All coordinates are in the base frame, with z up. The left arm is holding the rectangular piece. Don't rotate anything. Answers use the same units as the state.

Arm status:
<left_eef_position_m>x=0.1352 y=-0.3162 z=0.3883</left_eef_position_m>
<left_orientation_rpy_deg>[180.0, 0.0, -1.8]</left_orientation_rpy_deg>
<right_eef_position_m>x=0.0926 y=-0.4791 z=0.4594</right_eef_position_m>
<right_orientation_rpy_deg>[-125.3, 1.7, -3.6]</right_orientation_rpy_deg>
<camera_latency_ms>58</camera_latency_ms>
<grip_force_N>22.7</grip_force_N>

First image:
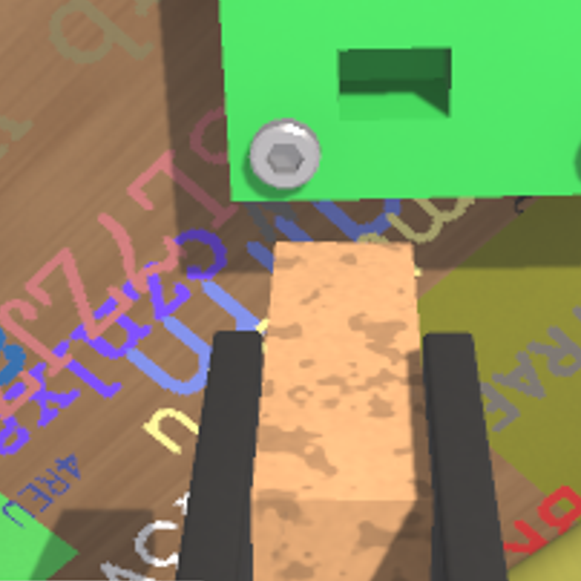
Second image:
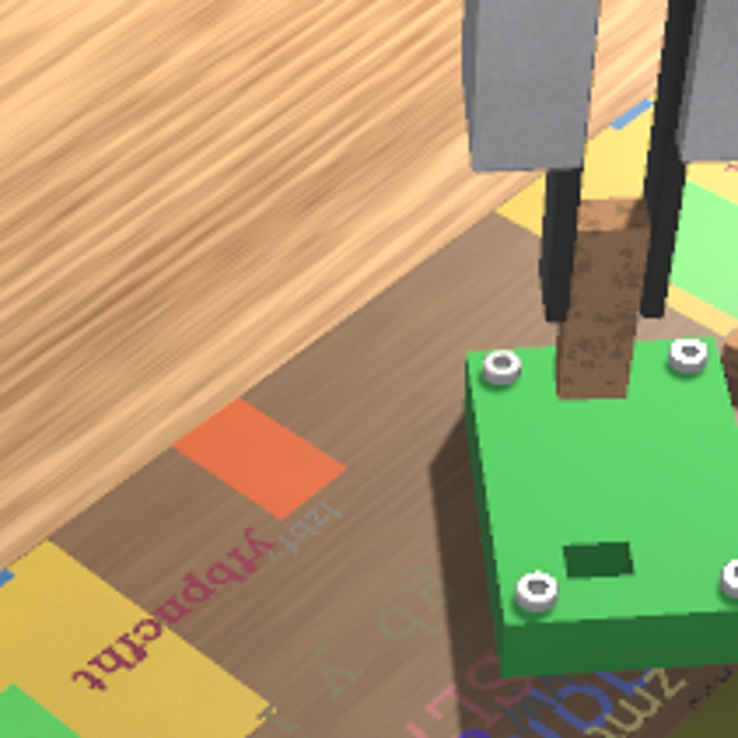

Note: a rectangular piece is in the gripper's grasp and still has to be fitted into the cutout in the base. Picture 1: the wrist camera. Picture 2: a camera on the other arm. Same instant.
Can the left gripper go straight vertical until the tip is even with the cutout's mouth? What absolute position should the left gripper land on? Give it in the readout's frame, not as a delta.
x=0.1352 y=-0.3162 z=0.3526

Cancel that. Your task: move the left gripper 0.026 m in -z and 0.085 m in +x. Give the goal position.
x=0.2202 y=-0.3162 z=0.3623
